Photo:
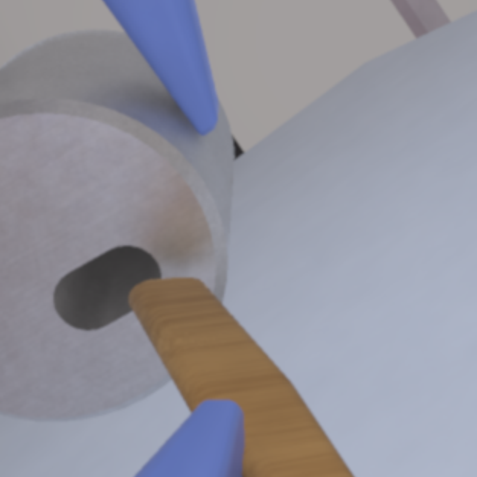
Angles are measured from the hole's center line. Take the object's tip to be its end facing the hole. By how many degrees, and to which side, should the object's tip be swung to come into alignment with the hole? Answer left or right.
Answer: 13 degrees, right
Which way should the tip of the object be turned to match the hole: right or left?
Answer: Right
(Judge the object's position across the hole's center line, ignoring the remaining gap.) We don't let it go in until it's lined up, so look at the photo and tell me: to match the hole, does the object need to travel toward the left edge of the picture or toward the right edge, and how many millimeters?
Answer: Toward the left edge, 7.4 mm
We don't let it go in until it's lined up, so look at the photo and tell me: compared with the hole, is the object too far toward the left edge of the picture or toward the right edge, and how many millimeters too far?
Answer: Toward the right edge, 7.4 mm
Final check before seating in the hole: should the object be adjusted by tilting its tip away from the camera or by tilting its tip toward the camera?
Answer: It should be adjusted by tilting its tip 14° toward the camera.
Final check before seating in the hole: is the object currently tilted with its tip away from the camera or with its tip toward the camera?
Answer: It is tilted with its tip 14° away from the camera.
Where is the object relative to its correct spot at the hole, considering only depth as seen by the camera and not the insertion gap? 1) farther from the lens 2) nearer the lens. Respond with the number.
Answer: 2
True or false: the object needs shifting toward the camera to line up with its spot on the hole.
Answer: False
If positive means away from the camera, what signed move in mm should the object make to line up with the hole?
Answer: +3.8 mm
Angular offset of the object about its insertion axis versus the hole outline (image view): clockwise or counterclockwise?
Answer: clockwise
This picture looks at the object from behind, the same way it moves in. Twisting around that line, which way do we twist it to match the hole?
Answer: Counterclockwise.
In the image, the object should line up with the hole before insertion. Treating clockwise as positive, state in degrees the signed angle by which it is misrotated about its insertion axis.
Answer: +31°
